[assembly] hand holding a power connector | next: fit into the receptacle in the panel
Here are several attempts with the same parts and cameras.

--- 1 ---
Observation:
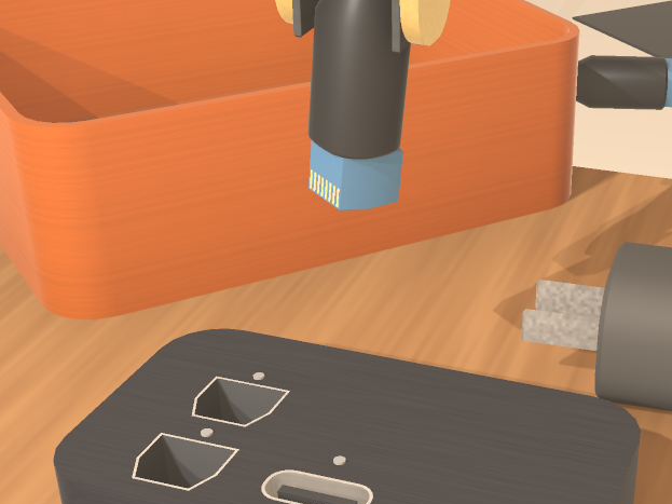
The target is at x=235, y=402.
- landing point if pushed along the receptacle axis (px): x=356, y=340
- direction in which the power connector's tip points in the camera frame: [-0.14, 0.82, 0.56]
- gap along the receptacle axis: 30 mm

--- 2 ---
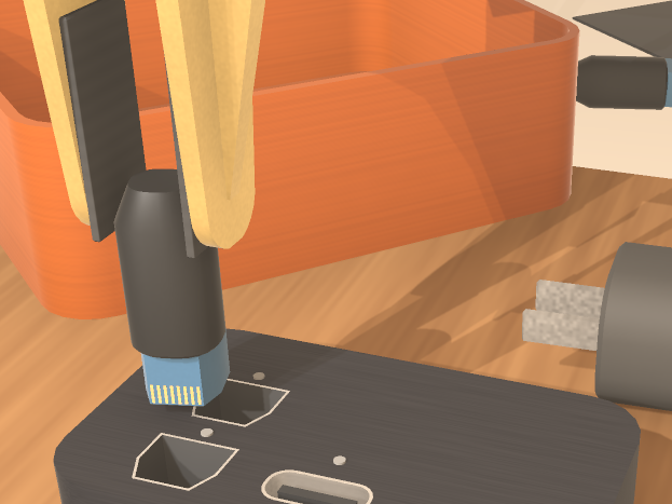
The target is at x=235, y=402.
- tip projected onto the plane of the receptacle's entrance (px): x=187, y=401
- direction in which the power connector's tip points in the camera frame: [-0.03, 0.85, 0.53]
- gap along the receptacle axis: 3 mm

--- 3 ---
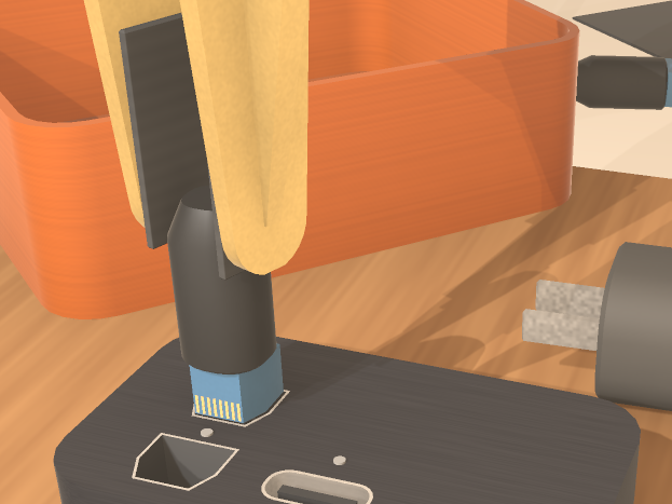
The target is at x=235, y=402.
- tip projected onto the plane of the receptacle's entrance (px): x=235, y=402
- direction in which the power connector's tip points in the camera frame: [-0.03, 0.85, 0.53]
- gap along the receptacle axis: 0 mm

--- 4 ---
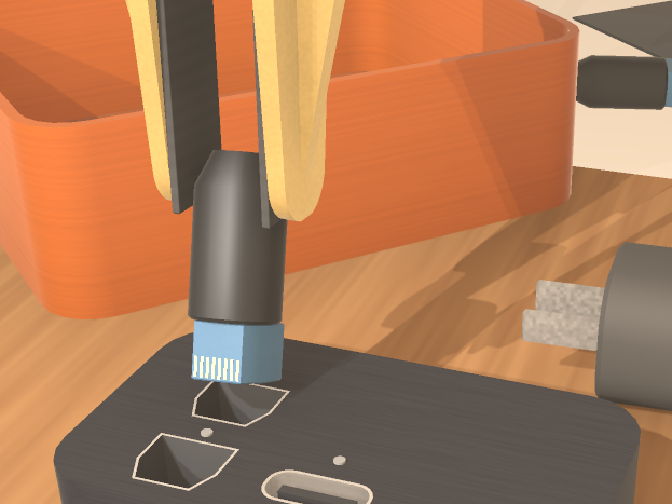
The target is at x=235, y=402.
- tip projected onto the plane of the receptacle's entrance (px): x=234, y=402
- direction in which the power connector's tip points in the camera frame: [-0.08, 0.99, 0.11]
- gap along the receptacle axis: 5 mm

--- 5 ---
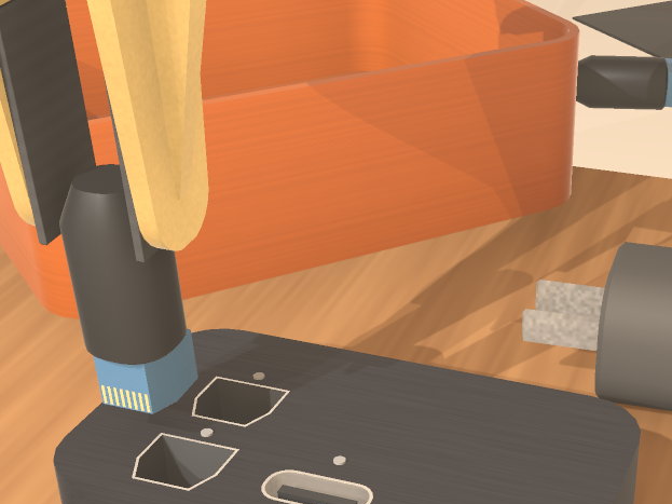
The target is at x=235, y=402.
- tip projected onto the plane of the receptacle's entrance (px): x=151, y=428
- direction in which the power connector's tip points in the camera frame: [-0.01, 0.82, 0.58]
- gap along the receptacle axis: 8 mm
